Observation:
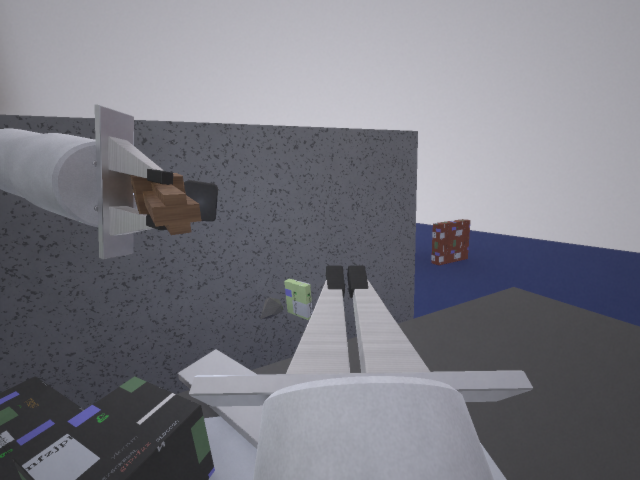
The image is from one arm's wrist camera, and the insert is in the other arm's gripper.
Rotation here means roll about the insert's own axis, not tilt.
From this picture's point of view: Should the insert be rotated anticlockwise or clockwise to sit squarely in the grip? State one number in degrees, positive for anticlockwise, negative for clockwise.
-10

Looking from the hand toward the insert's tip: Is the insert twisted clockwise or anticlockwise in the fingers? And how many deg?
clockwise, 10 deg

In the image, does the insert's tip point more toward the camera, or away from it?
toward

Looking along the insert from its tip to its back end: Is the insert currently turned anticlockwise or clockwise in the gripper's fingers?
anticlockwise

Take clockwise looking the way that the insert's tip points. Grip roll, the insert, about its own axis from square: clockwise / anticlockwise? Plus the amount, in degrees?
clockwise, 10 deg
